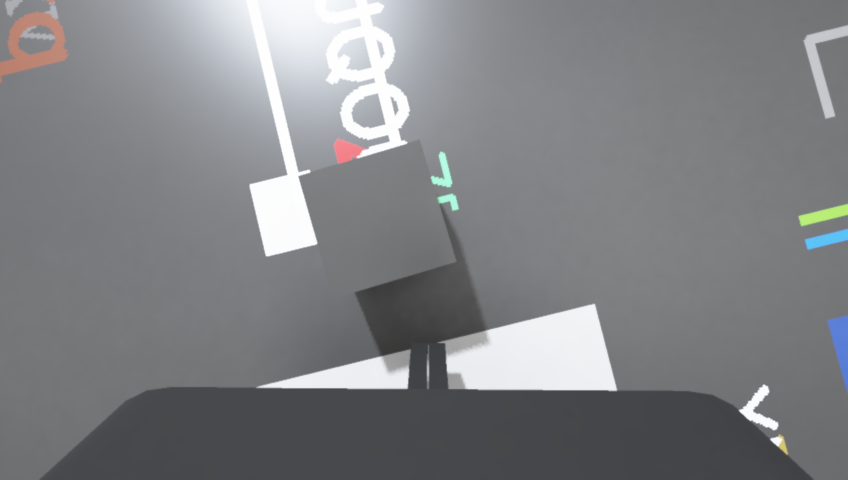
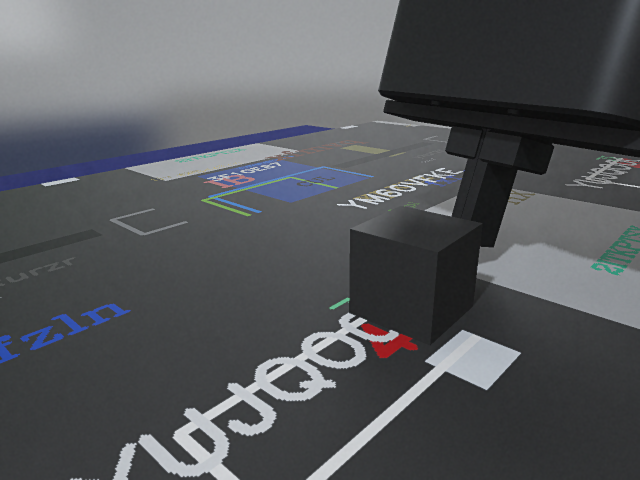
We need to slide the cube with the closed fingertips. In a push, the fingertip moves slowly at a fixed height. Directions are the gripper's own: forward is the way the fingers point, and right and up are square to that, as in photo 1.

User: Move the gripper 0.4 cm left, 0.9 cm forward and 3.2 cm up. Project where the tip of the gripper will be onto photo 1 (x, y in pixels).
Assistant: (414, 252)

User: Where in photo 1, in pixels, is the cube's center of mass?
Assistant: (382, 223)

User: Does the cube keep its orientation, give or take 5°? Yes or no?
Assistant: No

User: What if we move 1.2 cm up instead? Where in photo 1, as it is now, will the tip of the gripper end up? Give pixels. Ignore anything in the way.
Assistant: (428, 335)

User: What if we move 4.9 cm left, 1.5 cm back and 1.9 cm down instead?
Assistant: (234, 471)
